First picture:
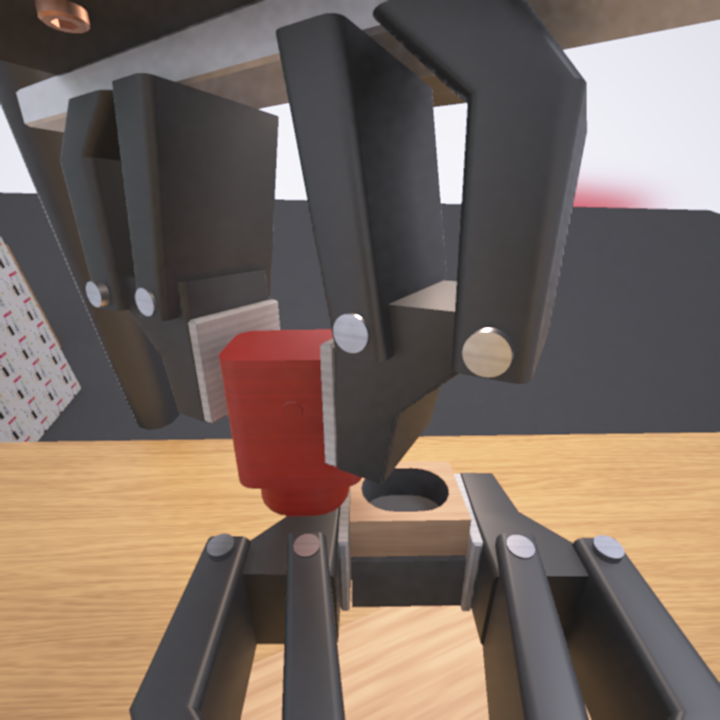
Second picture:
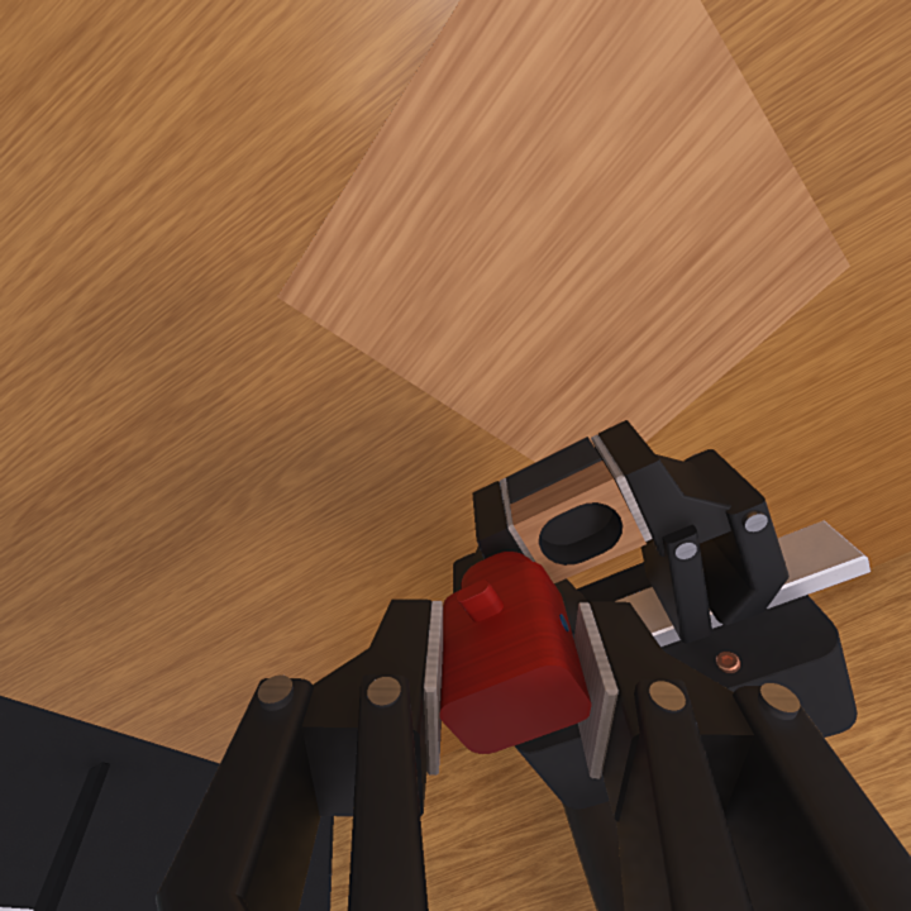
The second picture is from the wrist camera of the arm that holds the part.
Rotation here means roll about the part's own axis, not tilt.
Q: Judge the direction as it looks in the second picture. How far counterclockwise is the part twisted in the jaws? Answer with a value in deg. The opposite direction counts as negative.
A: +30
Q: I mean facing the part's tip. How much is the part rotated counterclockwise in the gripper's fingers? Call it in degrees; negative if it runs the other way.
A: -30
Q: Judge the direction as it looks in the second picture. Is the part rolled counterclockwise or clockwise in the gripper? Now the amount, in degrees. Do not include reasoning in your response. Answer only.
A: 30 degrees counterclockwise
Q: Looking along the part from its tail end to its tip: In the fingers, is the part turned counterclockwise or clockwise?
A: counterclockwise
